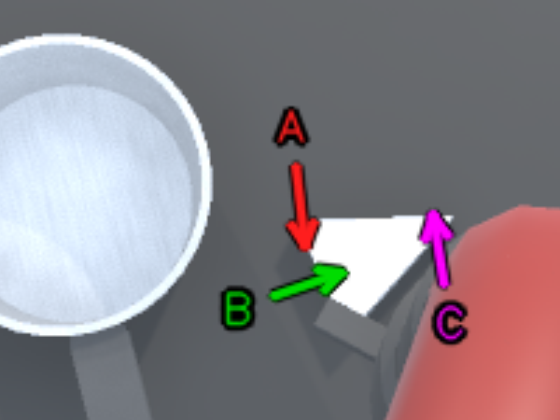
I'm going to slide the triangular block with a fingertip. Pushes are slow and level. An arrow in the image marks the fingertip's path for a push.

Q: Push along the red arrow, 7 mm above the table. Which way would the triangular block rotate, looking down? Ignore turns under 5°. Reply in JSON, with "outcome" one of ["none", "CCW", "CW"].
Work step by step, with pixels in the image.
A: The push goes from (296, 166) to (305, 245).
In the image, it goes mostly down.
The center of mass is at (366, 258).
The push's line passes left of the center of mass.
Pushing down, left of the center of mass, turns it counterclockwise.
Answer: {"outcome": "CCW"}
